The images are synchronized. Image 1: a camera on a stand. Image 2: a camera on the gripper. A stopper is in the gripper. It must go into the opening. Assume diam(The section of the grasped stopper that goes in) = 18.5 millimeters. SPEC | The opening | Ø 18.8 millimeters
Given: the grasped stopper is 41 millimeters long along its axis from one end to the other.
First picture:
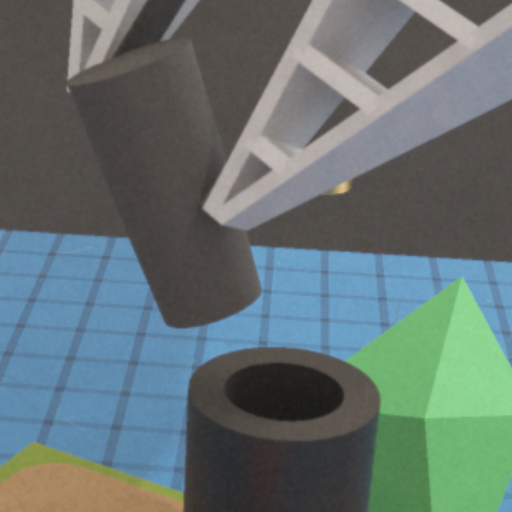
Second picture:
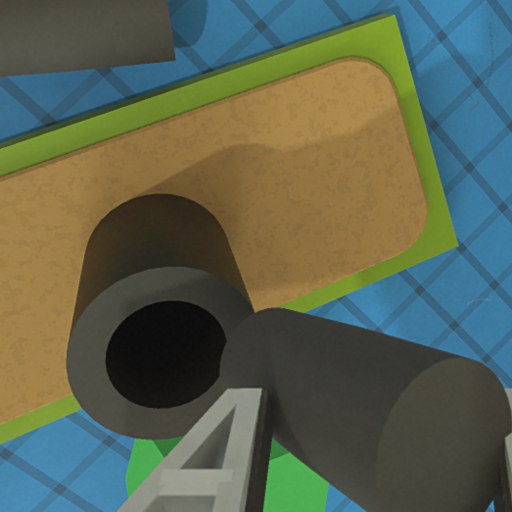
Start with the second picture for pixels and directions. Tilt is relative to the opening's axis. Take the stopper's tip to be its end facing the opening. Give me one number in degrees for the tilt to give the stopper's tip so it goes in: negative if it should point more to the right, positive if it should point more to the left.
-20°
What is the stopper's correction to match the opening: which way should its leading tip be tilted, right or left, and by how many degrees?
Right, 20 degrees
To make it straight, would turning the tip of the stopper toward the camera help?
Yes
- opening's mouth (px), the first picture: (283,390)
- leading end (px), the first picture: (212,304)
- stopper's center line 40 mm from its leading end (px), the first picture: (129,65)
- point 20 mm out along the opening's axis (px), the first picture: (293,274)
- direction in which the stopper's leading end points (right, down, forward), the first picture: [0.33, 0.88, 0.34]
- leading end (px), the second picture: (270,361)
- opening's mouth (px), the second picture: (168,355)
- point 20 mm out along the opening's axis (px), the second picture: (174,426)
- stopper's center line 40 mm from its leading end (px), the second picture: (444,448)
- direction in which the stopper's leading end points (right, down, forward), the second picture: [-0.59, 0.00, 0.80]
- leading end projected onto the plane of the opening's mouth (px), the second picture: (259,332)
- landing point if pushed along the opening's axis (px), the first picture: (210,360)
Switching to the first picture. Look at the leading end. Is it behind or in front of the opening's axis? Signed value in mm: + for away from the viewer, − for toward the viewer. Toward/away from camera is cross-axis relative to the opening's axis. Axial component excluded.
8.6
